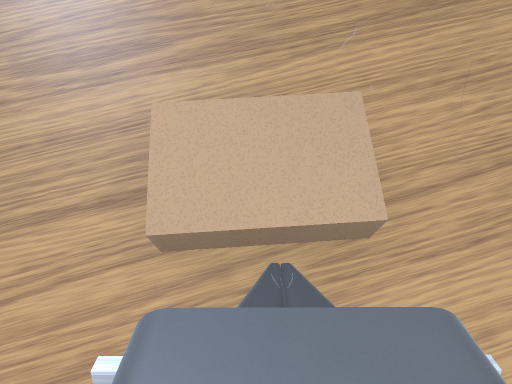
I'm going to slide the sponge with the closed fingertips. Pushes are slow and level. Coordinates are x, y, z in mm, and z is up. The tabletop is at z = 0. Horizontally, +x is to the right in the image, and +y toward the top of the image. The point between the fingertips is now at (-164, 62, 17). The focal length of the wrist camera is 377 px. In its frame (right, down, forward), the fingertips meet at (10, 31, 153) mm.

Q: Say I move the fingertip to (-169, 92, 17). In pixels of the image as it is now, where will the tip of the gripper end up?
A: (267, 200)

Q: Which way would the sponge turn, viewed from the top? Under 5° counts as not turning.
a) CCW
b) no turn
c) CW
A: b

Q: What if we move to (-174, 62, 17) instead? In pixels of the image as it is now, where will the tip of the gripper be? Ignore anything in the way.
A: (255, 267)
